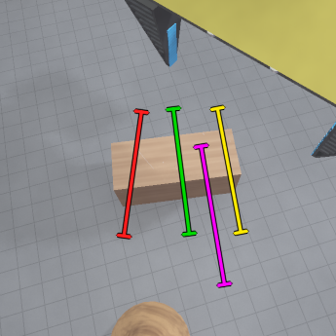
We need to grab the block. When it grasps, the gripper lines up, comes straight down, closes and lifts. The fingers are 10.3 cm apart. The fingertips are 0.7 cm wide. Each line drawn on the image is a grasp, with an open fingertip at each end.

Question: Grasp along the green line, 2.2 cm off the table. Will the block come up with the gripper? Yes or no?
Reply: Yes
